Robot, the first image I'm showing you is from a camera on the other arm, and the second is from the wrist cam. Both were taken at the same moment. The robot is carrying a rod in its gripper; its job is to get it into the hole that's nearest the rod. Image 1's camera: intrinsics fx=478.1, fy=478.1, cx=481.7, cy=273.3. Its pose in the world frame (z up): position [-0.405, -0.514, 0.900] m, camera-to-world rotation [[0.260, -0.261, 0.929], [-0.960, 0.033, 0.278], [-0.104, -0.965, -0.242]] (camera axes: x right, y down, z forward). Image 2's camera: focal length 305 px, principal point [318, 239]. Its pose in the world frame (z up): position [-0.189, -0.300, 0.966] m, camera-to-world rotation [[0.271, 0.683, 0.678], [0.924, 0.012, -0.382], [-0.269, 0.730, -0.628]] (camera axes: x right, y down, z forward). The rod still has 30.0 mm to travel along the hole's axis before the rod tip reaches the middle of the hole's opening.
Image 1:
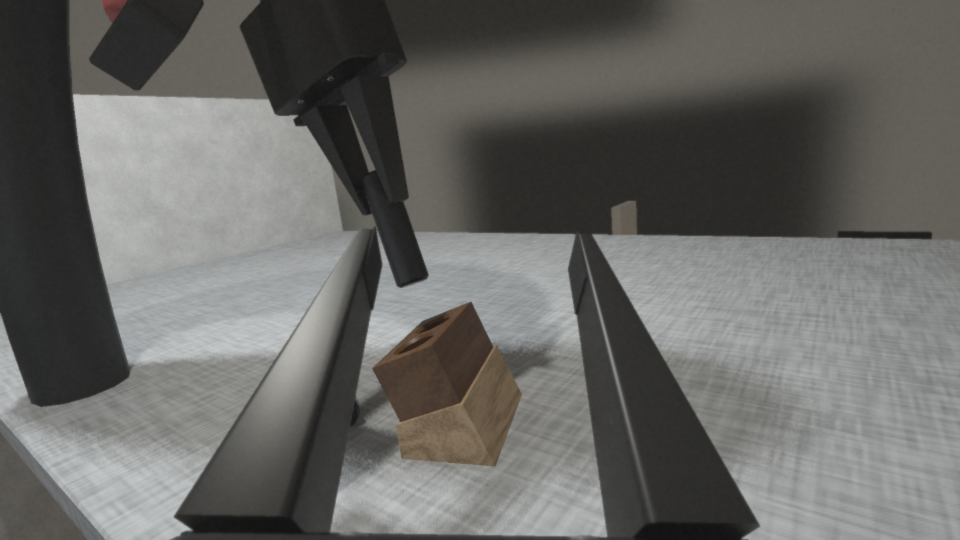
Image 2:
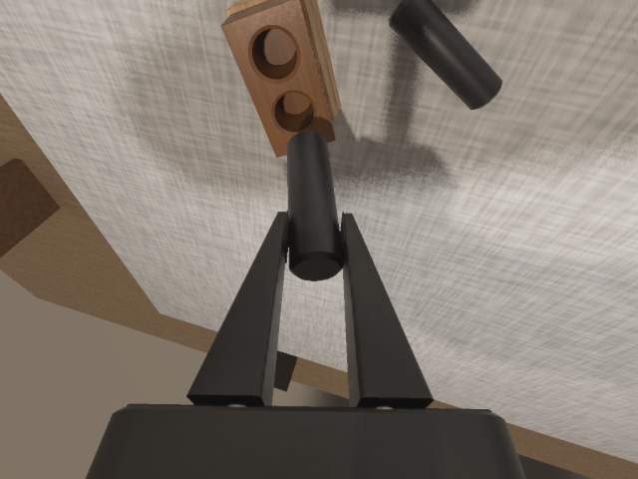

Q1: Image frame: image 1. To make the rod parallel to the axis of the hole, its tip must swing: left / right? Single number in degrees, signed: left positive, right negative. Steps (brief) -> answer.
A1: Tip at [413, 283]
50 mm back along its center line: [390, 216]
If it were straight, that would be at [381, 218]
The difference has a component of 9.6 px right
At about 1.45 px/mm, that's 9.6 / 1.45 = 6.6 mm
Its back end leans asin(6.6 / 50) = 8° that way, so its tip points left
Final answer: -8
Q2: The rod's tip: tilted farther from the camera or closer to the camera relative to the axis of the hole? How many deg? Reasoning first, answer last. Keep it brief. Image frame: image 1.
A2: If it were straight, the rod would be seen about 85° from end-on
It's seen about 93° from end-on
Its back end leans 93 - 85 = 8° farther from the camera, so its tip points closer to the camera
Final answer: Closer, 8 deg
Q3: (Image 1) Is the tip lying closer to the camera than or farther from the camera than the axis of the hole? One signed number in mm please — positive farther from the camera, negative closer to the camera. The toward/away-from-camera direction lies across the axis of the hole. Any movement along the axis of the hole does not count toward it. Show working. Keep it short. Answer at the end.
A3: Image 1: tip at [413, 283], hole at [434, 323]
Image 2: tip at [307, 146], hole at [294, 114]
Let g be the gap along the axis, d the offset away from image 1's camera, and s the offset to the right in image 1
s ≈ -0.1 mm
In image 1 it looks 31.3 mm out along the axis: 0.98 g + 0.18 d = 31.3
In image 2 it looks 7.1 mm across the axis (right is positive): 0.72 d - 0.7 s = 7.1
Solving: g = 30.1 mm, d = 9.8 mm
Final answer: 9.8
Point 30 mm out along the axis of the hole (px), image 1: [414, 284]
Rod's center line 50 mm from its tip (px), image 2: [312, 213]
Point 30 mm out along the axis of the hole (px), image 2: [294, 135]
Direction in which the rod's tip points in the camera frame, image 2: [-0.07, -0.82, 0.57]
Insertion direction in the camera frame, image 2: [-0.07, -0.69, 0.72]
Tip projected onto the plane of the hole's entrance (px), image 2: [305, 125]
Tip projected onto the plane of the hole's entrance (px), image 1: [432, 321]
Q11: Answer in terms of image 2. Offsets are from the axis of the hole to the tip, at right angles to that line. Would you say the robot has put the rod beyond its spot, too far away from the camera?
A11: Yes
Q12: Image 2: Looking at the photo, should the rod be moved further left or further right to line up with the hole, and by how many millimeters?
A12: Further left, 6.8 mm
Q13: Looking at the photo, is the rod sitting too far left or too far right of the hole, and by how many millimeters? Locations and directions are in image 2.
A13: Too far right, 6.8 mm
